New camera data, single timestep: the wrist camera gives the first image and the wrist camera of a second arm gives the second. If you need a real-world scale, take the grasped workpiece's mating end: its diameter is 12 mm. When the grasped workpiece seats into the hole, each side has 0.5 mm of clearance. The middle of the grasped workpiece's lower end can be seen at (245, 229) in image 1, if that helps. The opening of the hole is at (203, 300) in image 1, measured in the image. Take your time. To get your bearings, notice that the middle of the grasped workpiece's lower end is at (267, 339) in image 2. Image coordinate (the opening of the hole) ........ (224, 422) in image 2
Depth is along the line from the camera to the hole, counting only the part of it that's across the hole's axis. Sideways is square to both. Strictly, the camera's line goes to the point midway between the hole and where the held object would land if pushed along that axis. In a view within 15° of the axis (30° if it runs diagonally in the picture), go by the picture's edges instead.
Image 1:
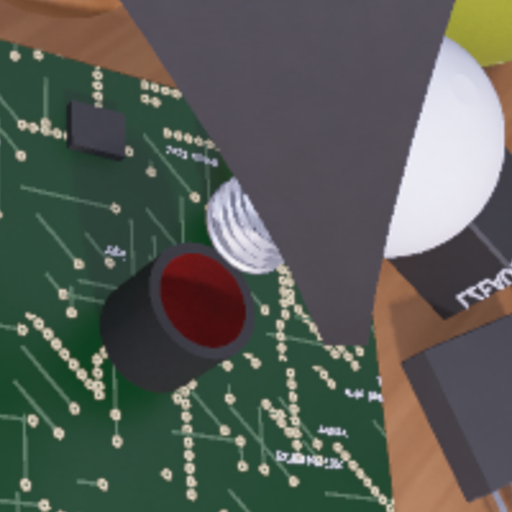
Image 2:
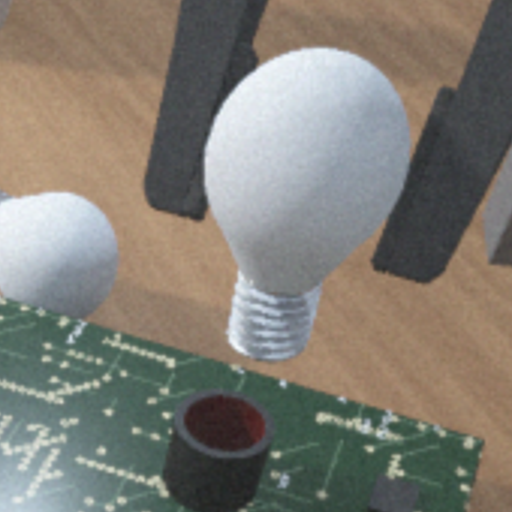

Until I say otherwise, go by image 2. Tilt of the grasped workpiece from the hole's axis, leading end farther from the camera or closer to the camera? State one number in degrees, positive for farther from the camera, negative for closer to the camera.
-0.8
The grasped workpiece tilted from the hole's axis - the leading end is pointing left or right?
Right
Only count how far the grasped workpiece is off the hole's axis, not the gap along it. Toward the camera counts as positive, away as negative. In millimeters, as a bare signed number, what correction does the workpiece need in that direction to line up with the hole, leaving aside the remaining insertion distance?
3.0
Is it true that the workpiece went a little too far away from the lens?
Yes
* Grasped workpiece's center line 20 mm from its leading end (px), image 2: (294, 213)
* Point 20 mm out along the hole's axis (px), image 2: (251, 317)
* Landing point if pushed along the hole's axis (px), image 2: (246, 414)
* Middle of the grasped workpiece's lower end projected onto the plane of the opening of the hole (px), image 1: (180, 276)
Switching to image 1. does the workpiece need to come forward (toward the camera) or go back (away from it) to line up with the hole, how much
back, 0.9 mm
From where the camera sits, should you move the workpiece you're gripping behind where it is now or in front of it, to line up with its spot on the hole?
Behind
